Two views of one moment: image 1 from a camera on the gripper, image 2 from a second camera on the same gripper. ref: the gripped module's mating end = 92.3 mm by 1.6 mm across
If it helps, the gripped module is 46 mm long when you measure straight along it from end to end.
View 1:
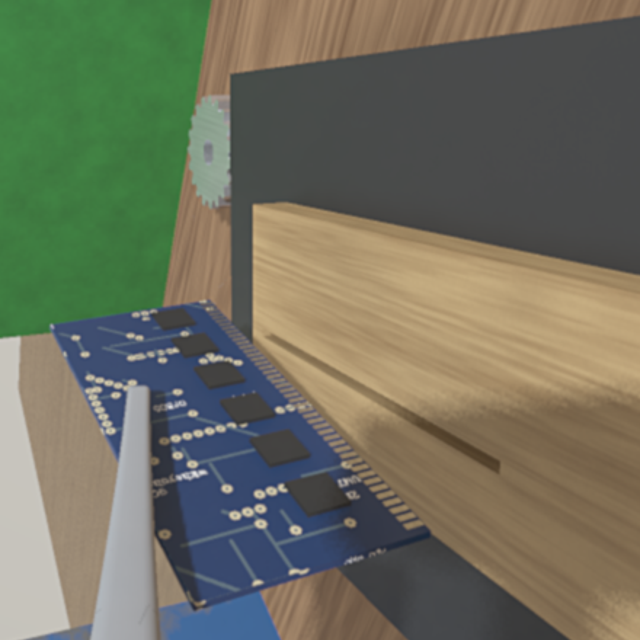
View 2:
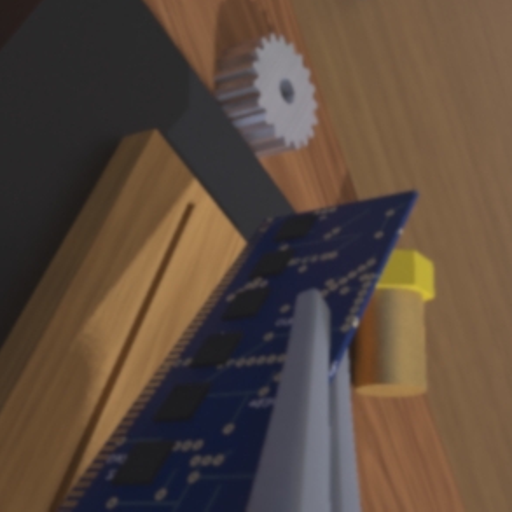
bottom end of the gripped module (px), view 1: [295, 391]
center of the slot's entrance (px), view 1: [352, 383]
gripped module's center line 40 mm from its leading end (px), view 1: [129, 426]
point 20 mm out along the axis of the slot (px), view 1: [275, 394]
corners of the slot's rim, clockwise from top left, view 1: [264, 328], [494, 457], [494, 471], [264, 337]
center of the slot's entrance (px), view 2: [124, 353]
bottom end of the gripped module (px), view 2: [176, 347]
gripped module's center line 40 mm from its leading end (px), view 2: [329, 329]
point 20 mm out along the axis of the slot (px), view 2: [194, 345]
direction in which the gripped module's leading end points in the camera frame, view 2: [-0.85, 0.23, 0.48]
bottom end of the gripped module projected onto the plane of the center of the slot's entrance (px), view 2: [124, 353]
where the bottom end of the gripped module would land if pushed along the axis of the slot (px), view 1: [352, 383]

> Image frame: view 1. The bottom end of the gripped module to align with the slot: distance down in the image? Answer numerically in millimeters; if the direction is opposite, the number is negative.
0.1

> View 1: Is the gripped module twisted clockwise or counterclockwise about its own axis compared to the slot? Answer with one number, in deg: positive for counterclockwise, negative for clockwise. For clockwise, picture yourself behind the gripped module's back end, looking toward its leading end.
-14

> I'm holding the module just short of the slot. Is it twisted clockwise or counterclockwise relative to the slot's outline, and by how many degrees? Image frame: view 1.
Clockwise, 14 degrees.

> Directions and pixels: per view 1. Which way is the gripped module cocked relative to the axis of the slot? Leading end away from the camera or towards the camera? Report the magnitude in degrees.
away, 1°

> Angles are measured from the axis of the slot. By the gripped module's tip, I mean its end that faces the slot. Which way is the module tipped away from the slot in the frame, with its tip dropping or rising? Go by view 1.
rising

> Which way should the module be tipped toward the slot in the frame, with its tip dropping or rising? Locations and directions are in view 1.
dropping
